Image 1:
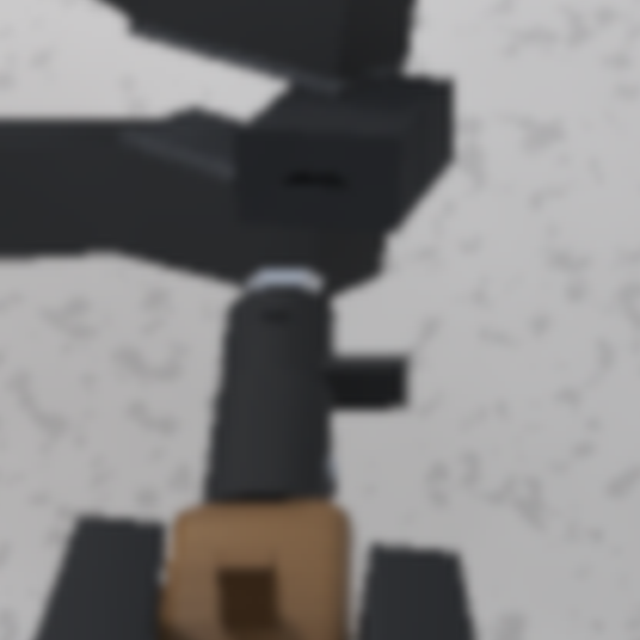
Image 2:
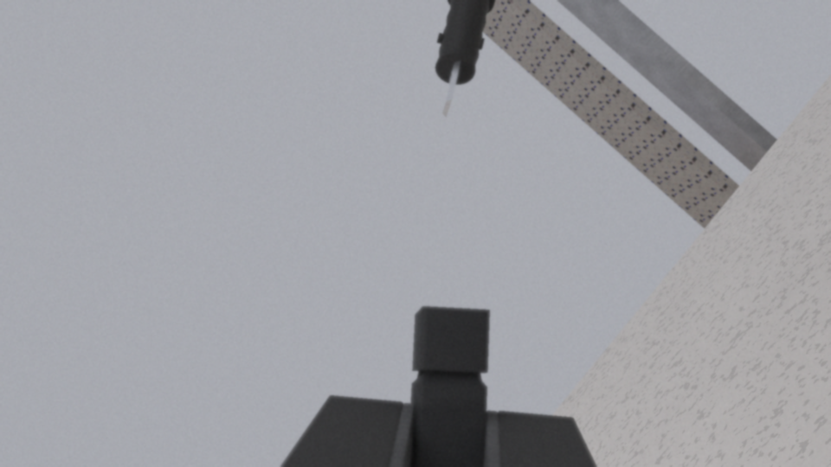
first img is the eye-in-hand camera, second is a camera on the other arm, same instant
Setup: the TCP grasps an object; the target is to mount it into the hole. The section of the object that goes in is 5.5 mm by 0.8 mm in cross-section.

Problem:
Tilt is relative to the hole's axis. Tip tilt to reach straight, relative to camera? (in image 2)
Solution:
14.4° away from the camera.
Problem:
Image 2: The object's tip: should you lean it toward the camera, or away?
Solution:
away
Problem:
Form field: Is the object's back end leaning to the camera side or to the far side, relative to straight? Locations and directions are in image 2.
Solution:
The back end leans 14.4° to the far side.
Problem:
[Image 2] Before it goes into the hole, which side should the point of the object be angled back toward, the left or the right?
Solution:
It should be angled back toward the right.
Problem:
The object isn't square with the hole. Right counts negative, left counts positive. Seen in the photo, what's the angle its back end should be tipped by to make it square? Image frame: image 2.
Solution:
8.6°
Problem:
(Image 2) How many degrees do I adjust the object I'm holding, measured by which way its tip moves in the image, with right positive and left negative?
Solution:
8.6°
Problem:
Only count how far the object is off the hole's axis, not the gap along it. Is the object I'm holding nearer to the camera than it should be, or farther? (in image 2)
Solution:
It's farther than it should be.
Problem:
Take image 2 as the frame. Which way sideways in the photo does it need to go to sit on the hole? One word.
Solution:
right
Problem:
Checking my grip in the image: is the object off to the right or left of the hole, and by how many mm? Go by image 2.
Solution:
Left, 2 mm
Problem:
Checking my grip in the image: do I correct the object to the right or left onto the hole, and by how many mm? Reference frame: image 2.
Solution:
Right, 2 mm
